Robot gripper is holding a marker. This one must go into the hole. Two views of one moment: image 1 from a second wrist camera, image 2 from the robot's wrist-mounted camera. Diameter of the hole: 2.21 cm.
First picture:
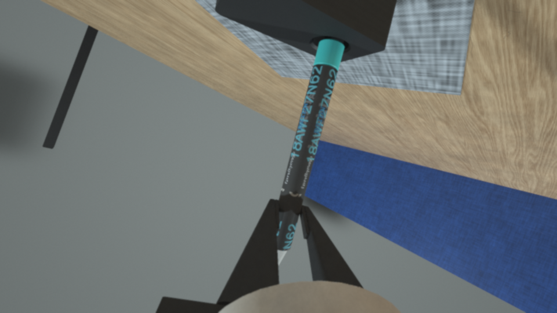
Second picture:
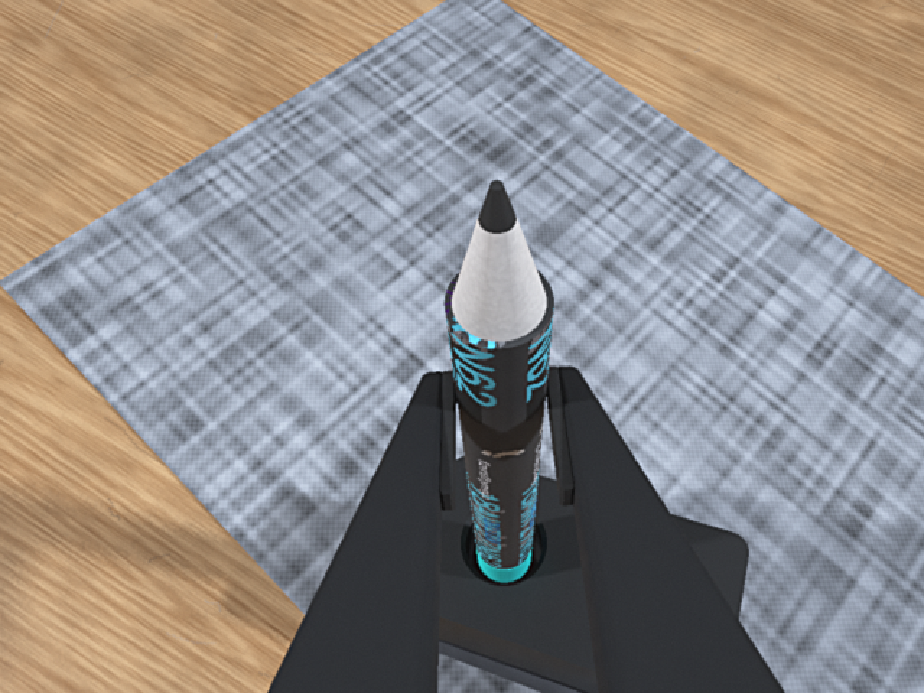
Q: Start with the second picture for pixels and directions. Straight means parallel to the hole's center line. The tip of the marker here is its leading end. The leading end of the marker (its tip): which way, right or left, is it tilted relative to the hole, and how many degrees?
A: Left, 2°
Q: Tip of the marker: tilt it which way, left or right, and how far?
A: 2° to the right
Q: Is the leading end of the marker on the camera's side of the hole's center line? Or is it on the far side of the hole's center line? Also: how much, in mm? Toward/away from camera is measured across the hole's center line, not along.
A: Camera's side, 4.3 mm
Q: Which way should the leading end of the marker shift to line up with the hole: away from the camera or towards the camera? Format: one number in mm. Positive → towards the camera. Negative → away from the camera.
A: -4.3
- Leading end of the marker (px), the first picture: [332, 43]
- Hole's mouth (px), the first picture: [329, 45]
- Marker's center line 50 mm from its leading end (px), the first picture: [310, 126]
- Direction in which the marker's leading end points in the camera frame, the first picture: [0.24, -0.97, -0.09]
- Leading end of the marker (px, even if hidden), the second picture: [504, 556]
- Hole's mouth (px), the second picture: [503, 541]
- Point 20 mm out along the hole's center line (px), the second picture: [500, 520]
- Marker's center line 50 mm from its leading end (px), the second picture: [503, 496]
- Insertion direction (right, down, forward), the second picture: [0.08, 0.51, 0.86]
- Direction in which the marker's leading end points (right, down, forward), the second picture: [0.04, 0.52, 0.86]
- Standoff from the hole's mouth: 0.4 mm
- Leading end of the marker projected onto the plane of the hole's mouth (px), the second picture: [504, 556]
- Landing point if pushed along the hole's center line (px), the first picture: [332, 43]
